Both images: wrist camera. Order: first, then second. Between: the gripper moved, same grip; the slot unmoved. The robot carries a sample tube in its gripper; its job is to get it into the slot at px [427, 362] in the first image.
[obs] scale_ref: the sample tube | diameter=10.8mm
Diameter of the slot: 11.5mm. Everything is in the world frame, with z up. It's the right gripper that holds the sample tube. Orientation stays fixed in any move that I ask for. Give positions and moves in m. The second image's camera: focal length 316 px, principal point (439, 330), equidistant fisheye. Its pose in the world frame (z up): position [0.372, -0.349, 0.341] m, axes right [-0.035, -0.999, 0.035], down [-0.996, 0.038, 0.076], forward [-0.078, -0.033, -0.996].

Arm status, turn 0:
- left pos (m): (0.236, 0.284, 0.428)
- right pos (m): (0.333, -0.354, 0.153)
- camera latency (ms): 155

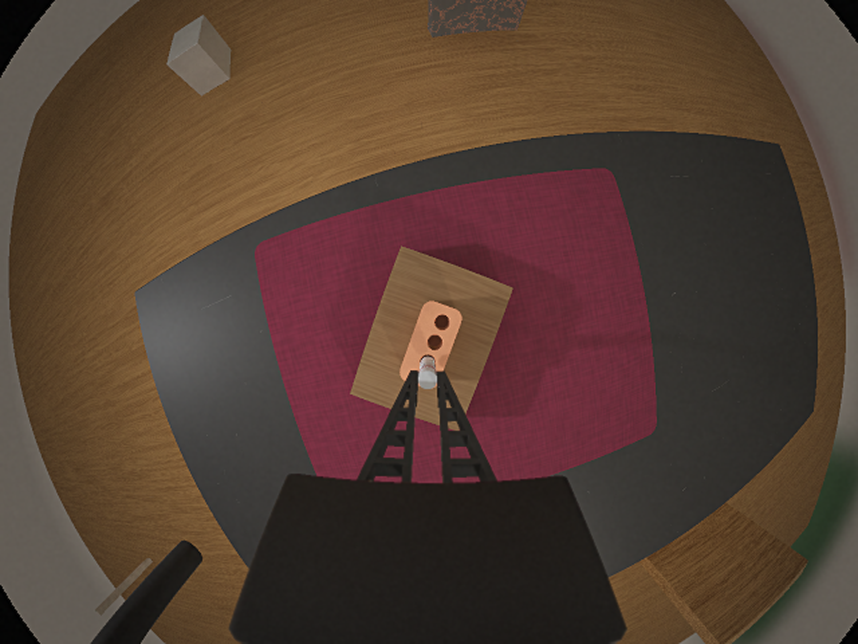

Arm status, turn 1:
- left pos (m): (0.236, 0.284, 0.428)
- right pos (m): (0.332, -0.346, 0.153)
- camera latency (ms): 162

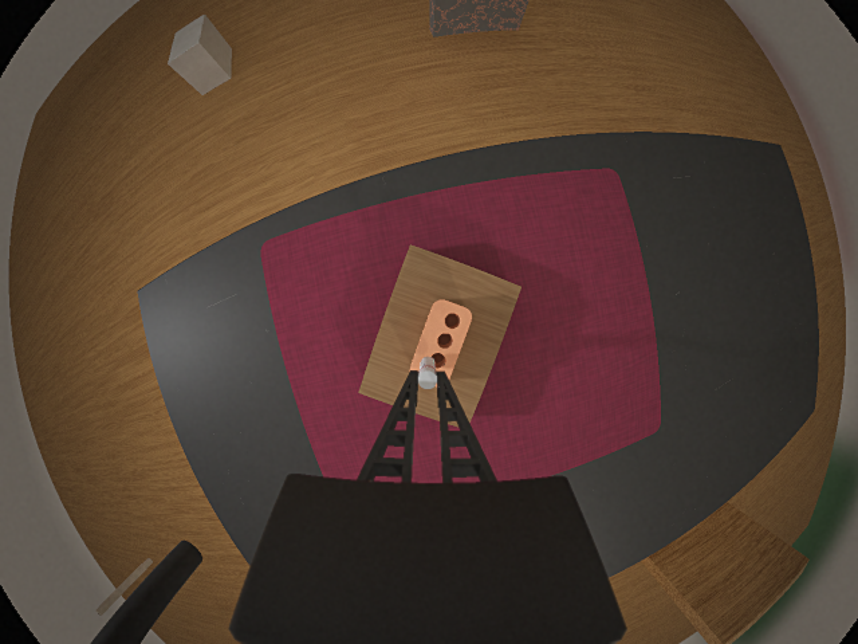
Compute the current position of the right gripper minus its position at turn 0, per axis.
(-0.001, 0.008, 0.000)
